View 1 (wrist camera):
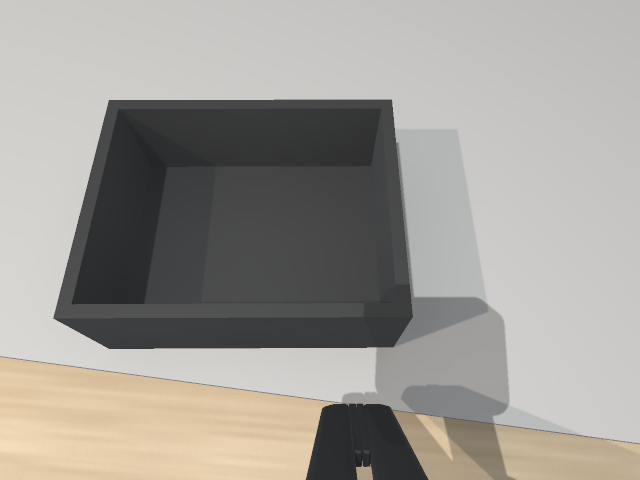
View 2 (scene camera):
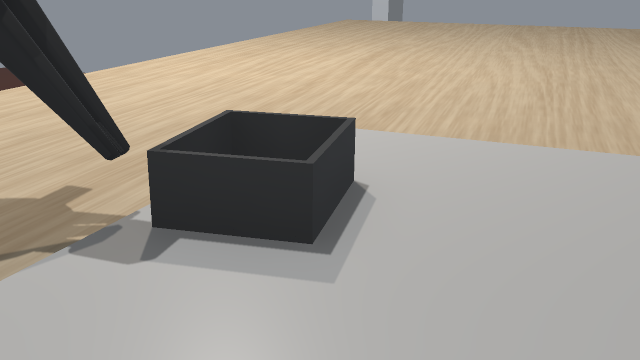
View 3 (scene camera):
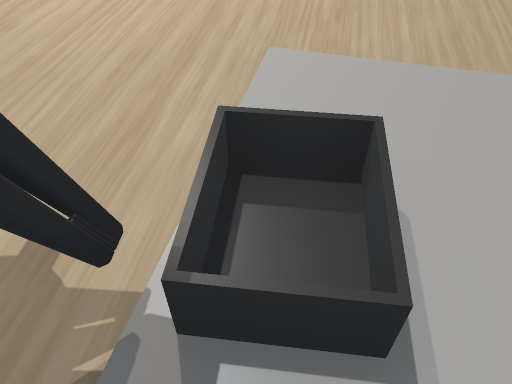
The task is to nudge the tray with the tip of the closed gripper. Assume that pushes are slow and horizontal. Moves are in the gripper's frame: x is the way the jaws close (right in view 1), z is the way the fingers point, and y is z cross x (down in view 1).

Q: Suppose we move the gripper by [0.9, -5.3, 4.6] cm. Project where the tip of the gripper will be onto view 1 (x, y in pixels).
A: [373, 185]

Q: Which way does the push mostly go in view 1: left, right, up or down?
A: up

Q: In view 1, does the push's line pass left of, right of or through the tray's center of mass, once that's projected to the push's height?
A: Right of it

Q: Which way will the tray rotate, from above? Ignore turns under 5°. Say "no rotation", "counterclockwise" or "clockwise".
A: counterclockwise
